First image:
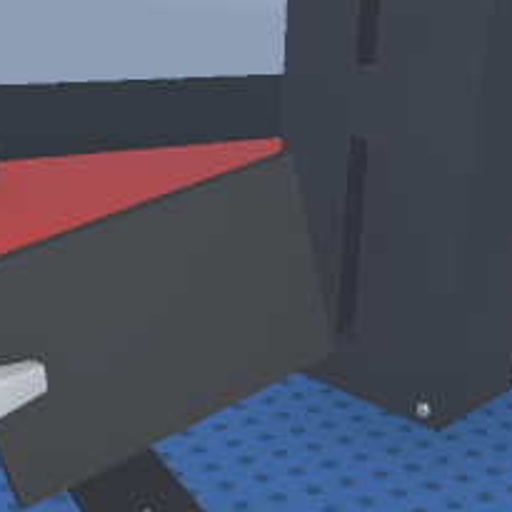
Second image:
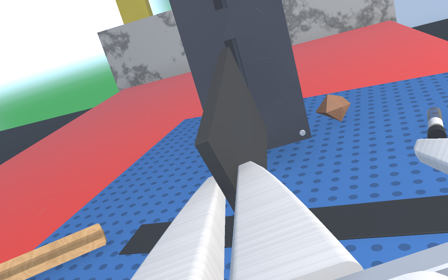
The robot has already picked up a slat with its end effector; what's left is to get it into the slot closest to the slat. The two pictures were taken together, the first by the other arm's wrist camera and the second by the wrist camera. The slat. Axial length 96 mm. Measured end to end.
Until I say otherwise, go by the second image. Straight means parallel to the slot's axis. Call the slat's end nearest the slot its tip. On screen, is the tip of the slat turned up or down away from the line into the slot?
up
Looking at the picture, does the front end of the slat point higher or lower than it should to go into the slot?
higher
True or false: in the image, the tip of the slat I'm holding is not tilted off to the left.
True
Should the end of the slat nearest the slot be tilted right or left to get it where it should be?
left
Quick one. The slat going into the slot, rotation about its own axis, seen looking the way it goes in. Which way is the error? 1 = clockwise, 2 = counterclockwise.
2
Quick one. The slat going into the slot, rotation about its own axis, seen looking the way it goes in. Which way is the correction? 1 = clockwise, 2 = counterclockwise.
1
